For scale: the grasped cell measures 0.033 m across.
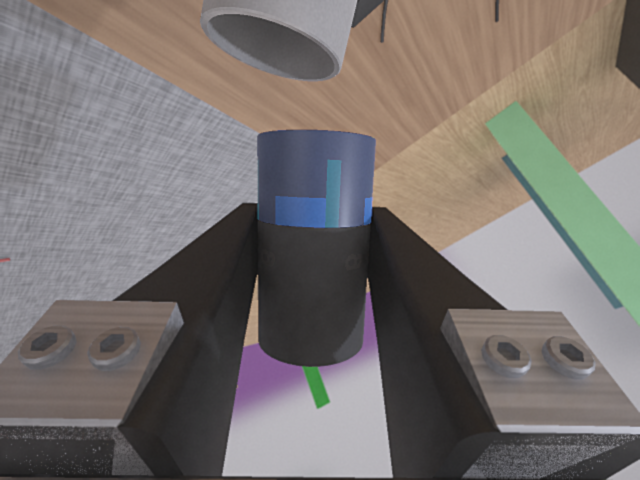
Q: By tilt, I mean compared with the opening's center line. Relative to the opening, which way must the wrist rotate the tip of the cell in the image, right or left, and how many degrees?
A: Right, 12 degrees
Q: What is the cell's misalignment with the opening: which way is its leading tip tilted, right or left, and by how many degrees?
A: Left, 12 degrees
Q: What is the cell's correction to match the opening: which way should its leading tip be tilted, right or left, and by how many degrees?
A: Right, 12 degrees
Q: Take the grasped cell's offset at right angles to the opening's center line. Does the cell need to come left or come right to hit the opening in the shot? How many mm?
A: Left, 16.6 mm
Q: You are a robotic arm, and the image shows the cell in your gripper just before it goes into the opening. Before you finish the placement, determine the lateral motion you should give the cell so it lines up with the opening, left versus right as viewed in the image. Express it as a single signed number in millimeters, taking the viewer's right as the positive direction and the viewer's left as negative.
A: -16.6 mm
